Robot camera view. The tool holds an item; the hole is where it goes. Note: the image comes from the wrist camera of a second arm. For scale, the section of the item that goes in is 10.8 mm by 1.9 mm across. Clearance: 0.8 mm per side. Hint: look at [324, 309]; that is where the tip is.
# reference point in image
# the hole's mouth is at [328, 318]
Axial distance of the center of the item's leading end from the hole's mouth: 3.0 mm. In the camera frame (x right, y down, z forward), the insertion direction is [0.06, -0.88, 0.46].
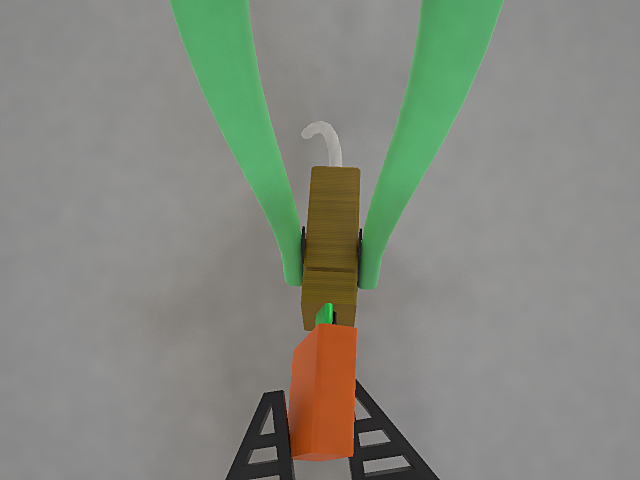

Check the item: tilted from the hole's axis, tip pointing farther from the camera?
No
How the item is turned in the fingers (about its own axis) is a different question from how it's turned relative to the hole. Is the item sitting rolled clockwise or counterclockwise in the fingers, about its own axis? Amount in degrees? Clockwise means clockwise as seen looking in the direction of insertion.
Clockwise, 16 deg
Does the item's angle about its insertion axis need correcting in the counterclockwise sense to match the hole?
Yes.
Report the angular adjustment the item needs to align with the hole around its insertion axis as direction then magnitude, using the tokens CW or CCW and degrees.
CCW 16
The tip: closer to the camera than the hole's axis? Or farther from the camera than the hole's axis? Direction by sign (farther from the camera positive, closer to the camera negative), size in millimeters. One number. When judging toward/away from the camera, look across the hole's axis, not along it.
-15.3
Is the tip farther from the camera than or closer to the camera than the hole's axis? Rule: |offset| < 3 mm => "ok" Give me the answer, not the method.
Closer
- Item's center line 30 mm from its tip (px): [316, 437]
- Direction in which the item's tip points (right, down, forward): [0.06, -0.90, 0.43]
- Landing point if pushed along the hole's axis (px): [325, 297]
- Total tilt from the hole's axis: 2 deg
